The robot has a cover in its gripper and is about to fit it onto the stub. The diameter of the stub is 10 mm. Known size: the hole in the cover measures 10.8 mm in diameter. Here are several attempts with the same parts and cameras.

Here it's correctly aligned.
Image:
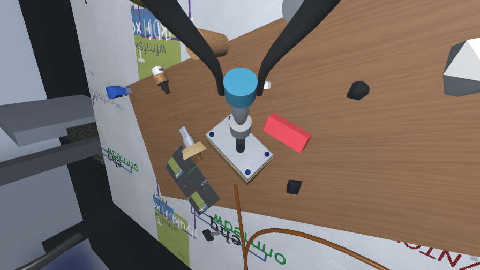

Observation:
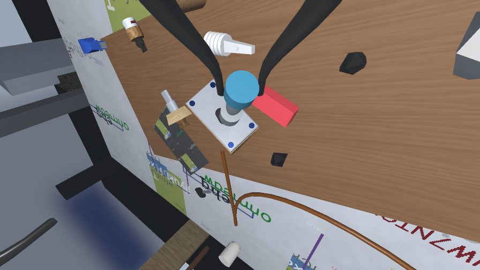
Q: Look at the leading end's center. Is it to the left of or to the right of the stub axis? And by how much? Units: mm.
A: 8.4 mm right
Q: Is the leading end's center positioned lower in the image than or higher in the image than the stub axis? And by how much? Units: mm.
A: 3.5 mm lower
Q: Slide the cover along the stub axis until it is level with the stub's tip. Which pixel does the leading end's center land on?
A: [229, 116]

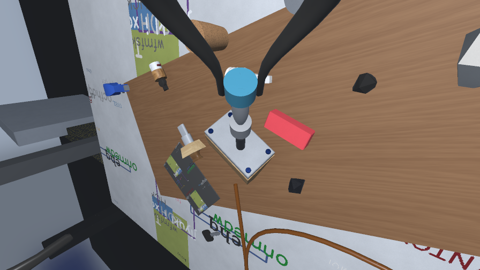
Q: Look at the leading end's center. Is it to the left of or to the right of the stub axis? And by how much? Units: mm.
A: 0.0 mm
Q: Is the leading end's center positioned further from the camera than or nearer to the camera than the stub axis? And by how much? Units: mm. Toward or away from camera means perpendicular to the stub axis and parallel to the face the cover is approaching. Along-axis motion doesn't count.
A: 0.1 mm further
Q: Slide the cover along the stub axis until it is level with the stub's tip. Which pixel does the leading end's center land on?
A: [240, 135]

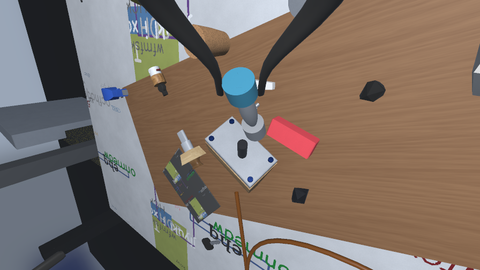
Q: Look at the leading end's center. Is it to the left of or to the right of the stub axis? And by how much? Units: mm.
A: 10.9 mm right
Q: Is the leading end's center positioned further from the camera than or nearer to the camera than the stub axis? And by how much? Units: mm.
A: 8.7 mm further
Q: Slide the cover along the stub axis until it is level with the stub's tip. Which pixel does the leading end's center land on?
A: [254, 136]

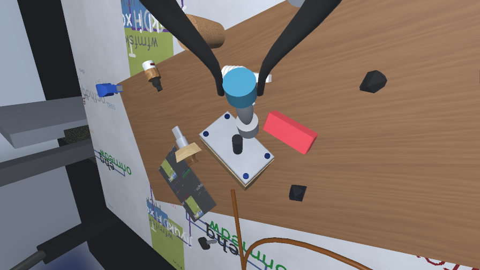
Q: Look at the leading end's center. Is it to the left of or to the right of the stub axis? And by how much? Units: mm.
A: 9.9 mm right
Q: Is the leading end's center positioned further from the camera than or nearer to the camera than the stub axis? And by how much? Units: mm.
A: 9.3 mm further
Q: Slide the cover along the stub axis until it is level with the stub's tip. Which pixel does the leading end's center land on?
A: [248, 130]

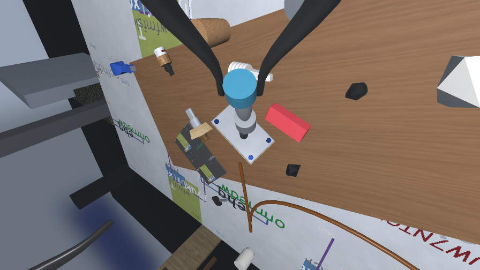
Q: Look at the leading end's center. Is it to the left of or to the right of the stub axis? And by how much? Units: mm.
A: 3.0 mm right
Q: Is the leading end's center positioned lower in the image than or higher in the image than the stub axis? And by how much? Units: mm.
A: 1.3 mm lower
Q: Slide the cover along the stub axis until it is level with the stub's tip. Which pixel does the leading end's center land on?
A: [246, 131]

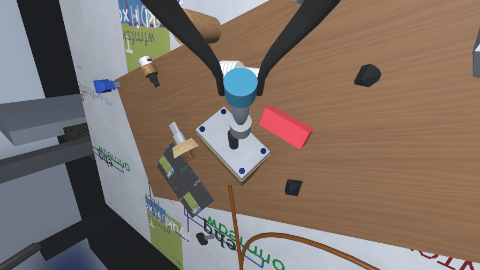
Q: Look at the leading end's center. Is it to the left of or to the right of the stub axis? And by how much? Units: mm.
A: 7.0 mm right
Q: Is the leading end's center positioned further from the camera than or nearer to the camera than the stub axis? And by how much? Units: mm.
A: 3.6 mm further
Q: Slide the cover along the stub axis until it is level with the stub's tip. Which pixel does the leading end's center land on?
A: [240, 129]

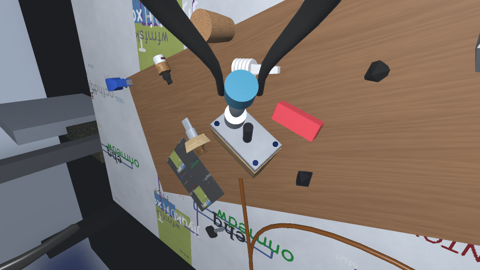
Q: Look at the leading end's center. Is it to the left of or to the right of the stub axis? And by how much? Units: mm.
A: 13.0 mm left
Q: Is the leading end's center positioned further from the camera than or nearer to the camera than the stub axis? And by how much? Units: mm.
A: 3.6 mm further
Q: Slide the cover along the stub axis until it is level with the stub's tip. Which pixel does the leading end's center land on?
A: [234, 123]
